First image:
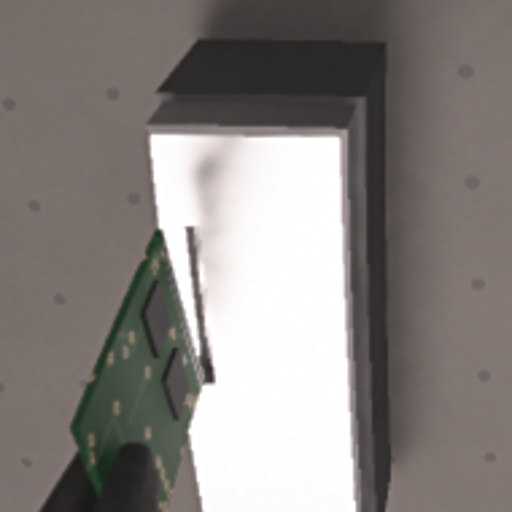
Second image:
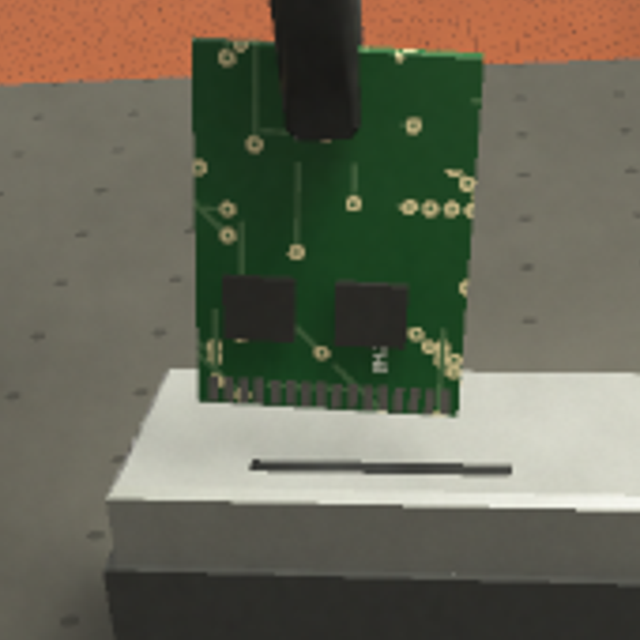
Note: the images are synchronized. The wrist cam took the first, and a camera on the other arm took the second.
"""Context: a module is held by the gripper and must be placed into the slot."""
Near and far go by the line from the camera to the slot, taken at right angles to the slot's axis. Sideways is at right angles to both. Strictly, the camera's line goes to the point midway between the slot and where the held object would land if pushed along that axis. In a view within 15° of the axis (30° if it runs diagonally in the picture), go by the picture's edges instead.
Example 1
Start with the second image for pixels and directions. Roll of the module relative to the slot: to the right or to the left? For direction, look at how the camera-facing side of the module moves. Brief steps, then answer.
Across its leading end, its midline runs from (198, 399) to (457, 415)
Matched to the slot, that would run from (200, 394) to (457, 420)
So it's rolled about 5° to the right
=> Right
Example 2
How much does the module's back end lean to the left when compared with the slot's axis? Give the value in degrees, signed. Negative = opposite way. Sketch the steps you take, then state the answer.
Leading end at (328, 407)
30 mm back along its center line: (334, 189)
If it were straight, that would be at (309, 189)
The difference has a component of 24.6 px to the right
At about 8.28 px/mm, that's 24.6 / 8.28 = 3.0 mm
Its back end leans asin(3.0 / 30) = 6° that way, so its leading end points to the left
=> -6
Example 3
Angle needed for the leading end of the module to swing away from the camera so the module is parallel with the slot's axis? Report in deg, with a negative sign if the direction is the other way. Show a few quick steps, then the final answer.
Leading end at (328, 407)
30 mm back along its center line: (334, 189)
If it were straight, that would be at (309, 189)
The difference has a component of 1.1 px nearer to the camera
At about 3.25 px/mm, that's 1.1 / 3.25 = 0.3 mm
Its back end leans asin(0.3 / 30) = 1° that way, so its leading end points further from the camera
=> -1
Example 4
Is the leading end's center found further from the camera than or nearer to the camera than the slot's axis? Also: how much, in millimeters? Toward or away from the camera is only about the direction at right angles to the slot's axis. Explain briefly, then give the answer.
The second image: leading end at (328, 407), slot at (379, 468)
The first image: leading end at (181, 307), slot at (200, 308)
Let g be the gap along the axis, d the offset away from the second image's camera, and s the offset to the right in the second image
s ≈ -6.1 mm
In the second image it looks 8.3 mm out along the axis: 0.86 g + 0.51 d + 0.01 s = 8.3
In the first image it looks 1.2 mm out along the axis: 0.59 g - 0.49 d + 0.64 s = 1.2
Solving: g = 9.3 mm, d = 0.8 mm
=> 0.8 mm further
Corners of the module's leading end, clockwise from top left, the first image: (155, 228), (164, 227), (206, 379), (198, 379)
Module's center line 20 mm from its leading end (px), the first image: (152, 384)
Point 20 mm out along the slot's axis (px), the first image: (172, 372)
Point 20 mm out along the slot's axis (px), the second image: (370, 332)
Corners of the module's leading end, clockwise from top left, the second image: (199, 396), (458, 412), (457, 418), (198, 402)
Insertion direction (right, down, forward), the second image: [0.06, 0.81, 0.58]
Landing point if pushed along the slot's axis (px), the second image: (333, 468)
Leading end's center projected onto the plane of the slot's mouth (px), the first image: (194, 279)
